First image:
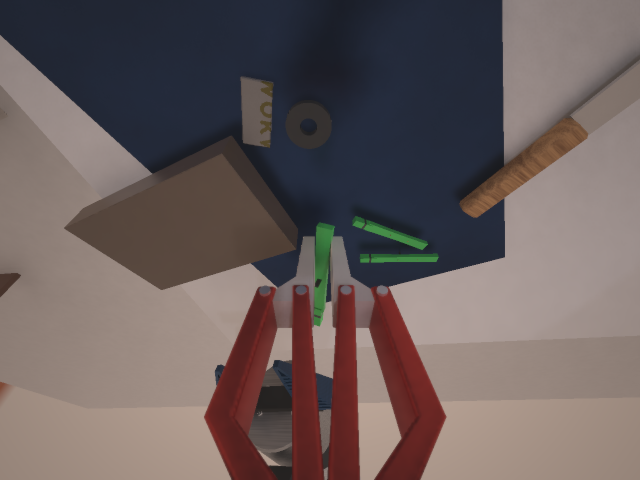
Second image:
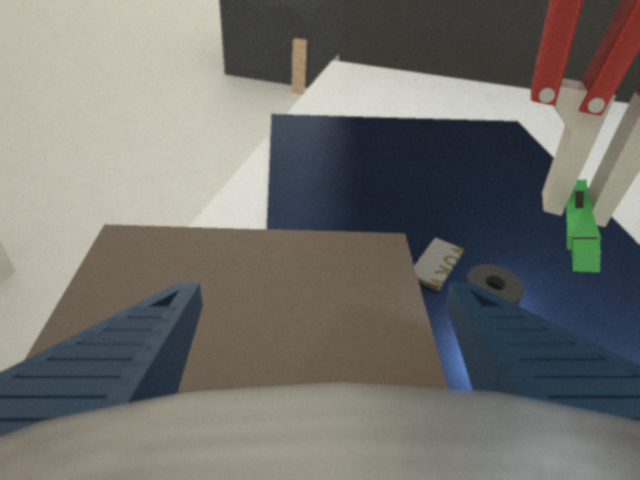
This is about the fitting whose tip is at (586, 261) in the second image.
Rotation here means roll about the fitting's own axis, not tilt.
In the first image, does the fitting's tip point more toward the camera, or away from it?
Away
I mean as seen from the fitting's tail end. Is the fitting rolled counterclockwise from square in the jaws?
No
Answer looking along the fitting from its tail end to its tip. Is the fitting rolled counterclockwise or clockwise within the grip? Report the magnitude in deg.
Clockwise, 19°
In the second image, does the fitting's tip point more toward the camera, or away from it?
Toward
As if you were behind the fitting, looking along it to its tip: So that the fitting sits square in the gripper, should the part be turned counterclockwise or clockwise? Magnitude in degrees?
Counterclockwise, 19°
